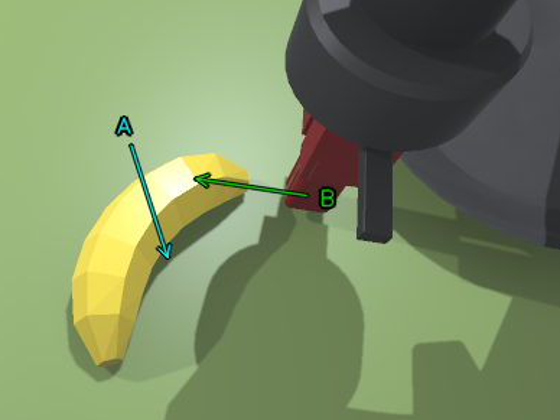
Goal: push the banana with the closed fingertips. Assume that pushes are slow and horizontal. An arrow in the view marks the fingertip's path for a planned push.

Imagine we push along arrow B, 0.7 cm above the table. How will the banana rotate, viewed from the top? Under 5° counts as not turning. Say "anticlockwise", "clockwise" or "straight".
anticlockwise

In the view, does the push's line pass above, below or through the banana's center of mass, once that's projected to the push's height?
Above it

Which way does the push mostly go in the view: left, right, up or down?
left
